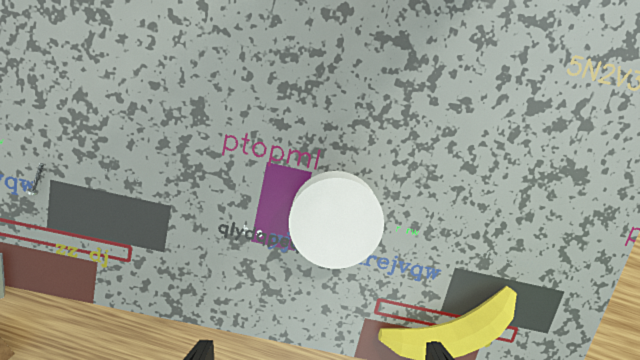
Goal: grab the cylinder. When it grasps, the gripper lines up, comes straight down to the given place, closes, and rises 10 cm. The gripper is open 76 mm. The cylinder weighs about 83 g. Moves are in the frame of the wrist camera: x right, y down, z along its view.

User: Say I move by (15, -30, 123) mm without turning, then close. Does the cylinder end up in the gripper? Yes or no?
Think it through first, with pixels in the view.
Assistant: Open fingertips: (286, 226) and (395, 227)
Their height above the table: 28 mm
Way in: clear.
Between the pads: nothing. They close 2 mm short of it.
Answer: No
